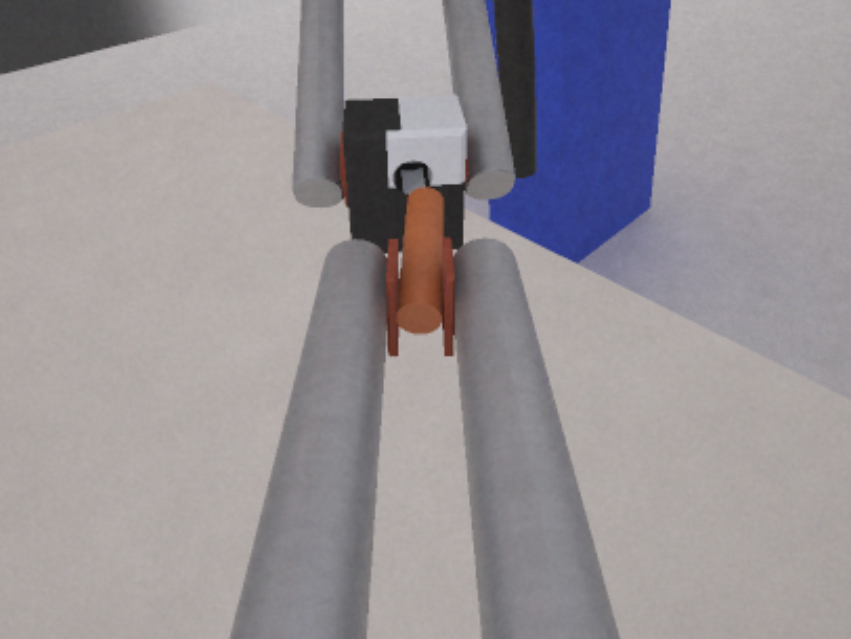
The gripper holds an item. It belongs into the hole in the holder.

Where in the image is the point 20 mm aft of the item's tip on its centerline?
(422, 261)

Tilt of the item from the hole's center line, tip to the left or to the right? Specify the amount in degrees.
7° right

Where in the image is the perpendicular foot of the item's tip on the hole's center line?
(414, 194)

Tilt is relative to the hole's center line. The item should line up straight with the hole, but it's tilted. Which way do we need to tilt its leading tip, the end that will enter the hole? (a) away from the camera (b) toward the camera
a

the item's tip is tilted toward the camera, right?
yes

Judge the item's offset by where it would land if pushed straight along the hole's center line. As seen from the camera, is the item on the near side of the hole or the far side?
far

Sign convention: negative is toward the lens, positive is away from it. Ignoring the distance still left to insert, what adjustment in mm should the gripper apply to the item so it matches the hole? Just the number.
-2.4

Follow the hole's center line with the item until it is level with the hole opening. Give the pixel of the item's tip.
(423, 184)

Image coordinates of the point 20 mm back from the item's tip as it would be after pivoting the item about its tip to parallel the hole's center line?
(433, 257)

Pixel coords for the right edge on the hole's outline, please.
(432, 175)

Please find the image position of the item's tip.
(425, 201)

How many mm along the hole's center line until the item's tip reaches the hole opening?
7.4 mm

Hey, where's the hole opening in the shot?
(412, 177)
